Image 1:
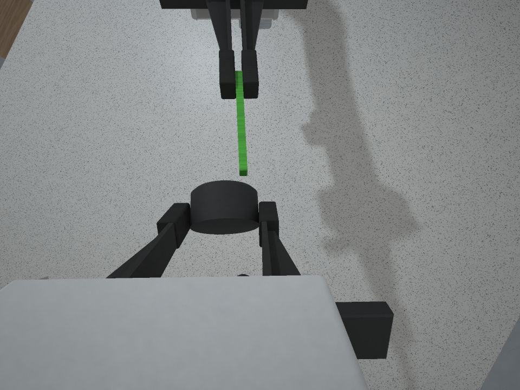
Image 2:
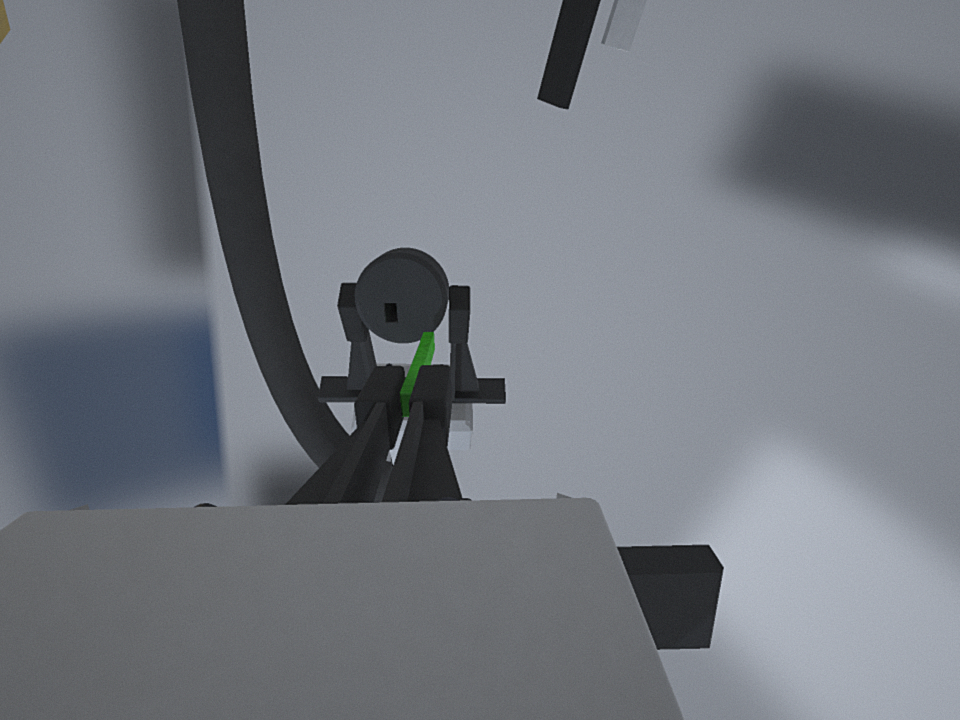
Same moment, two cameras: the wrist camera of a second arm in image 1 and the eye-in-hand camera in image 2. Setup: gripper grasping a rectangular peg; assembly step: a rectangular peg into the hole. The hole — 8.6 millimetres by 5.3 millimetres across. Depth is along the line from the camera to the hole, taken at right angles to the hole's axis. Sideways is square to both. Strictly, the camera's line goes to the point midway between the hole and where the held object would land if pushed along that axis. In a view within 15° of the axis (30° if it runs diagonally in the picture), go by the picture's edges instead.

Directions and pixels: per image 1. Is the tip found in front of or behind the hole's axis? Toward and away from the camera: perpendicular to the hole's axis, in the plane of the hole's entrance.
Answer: In front
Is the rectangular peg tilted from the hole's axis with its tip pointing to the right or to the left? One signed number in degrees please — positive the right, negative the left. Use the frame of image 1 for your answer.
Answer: 0
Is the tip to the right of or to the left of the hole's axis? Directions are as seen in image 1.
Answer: Right
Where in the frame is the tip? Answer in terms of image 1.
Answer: (243, 173)
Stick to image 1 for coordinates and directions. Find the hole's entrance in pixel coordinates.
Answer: (216, 189)
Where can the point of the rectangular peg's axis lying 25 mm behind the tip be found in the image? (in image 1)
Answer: (241, 136)
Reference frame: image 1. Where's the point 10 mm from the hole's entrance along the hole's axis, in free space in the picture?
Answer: (216, 174)
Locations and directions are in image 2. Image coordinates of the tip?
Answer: (429, 340)
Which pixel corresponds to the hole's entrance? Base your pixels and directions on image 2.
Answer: (391, 312)
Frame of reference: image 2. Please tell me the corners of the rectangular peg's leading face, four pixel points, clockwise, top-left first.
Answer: (424, 332), (433, 332), (434, 347), (425, 348)
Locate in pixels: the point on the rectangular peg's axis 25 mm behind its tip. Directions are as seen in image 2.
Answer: (423, 357)
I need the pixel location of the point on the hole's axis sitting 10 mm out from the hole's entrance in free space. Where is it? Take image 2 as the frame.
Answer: (387, 318)
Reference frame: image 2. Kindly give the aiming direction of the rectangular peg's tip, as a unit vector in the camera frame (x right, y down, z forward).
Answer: [-0.01, -0.31, 0.95]
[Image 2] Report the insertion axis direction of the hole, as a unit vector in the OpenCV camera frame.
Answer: [-0.01, -0.32, 0.95]
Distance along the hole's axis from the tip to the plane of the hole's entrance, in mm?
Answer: 4.2 mm
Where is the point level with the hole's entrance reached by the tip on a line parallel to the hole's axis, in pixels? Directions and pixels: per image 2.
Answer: (430, 337)
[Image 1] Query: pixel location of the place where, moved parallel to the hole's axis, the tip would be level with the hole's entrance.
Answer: (243, 180)
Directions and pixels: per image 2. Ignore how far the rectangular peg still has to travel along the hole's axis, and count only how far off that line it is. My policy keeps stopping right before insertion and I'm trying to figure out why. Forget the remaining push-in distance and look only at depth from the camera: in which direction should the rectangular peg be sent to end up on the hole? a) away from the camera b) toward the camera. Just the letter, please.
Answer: b
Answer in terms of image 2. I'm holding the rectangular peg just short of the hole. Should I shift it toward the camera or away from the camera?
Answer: I should shift it toward the camera.
